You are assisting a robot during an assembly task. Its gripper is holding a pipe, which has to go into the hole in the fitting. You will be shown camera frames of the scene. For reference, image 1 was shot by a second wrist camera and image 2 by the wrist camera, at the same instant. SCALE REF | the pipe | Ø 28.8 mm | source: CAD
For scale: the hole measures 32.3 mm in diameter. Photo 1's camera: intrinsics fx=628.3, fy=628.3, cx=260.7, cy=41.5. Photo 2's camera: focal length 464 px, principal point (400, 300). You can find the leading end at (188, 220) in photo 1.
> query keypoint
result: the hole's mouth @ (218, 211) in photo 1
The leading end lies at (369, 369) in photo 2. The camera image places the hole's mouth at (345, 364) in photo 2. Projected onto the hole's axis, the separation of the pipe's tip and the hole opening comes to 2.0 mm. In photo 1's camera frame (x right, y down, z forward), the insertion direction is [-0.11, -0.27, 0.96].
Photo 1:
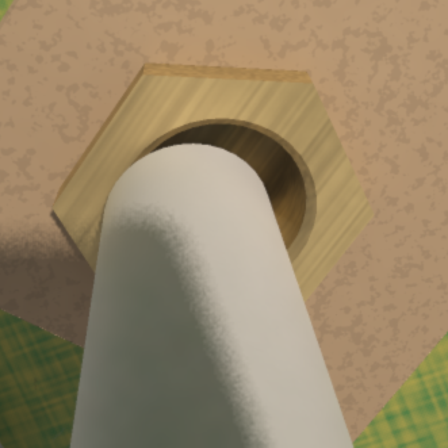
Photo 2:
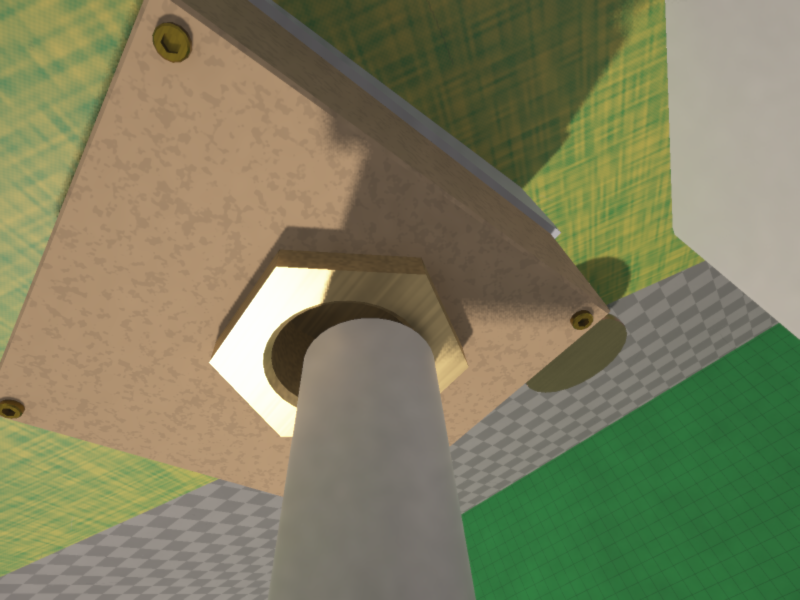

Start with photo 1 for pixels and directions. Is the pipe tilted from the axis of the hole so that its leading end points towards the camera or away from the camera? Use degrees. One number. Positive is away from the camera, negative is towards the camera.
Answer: 0
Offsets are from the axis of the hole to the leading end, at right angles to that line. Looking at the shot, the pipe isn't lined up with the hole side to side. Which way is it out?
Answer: Left
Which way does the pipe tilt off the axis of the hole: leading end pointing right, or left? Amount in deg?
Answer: 3° left
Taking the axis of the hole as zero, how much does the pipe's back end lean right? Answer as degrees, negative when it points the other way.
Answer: 3
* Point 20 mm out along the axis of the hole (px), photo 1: (224, 283)
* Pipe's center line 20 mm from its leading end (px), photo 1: (195, 294)
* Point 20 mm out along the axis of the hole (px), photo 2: (346, 439)
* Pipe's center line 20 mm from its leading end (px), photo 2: (370, 445)
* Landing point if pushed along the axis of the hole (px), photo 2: (369, 363)
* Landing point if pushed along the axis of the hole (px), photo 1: (188, 214)
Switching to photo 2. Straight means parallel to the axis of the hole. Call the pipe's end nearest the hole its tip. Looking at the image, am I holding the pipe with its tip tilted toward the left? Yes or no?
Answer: No
